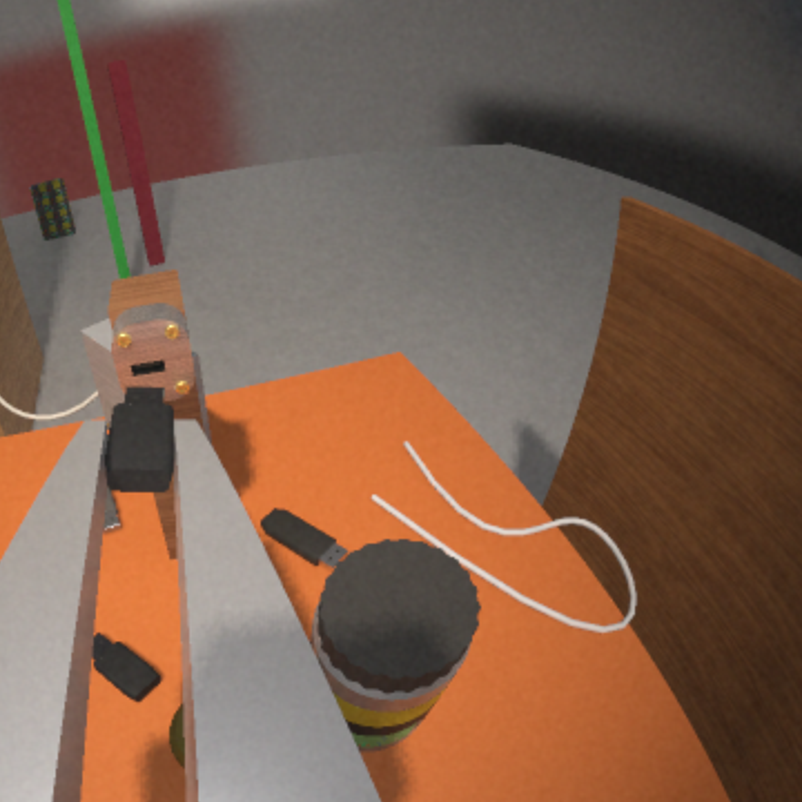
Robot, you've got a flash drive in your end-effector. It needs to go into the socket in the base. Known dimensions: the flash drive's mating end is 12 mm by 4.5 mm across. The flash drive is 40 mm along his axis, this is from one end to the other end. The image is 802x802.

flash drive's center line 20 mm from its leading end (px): (142, 431)
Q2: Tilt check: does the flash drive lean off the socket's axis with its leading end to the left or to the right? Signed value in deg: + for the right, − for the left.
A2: +2.9
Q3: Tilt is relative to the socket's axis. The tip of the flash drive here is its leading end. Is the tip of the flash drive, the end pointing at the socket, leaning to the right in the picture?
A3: Yes
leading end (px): (145, 392)
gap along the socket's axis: 27.0 mm
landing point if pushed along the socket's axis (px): (145, 351)
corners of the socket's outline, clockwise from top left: (130, 365), (163, 359), (166, 371), (132, 376)
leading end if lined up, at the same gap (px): (149, 410)
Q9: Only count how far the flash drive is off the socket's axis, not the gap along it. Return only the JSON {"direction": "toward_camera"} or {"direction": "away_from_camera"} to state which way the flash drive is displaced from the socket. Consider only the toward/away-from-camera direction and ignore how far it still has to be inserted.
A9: {"direction": "toward_camera"}
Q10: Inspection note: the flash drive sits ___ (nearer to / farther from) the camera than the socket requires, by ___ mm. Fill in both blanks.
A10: Nearer to, 7.1 mm
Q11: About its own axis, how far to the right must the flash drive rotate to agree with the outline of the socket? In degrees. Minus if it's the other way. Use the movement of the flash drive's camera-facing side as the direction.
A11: -9.9
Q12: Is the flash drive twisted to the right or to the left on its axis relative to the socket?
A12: right
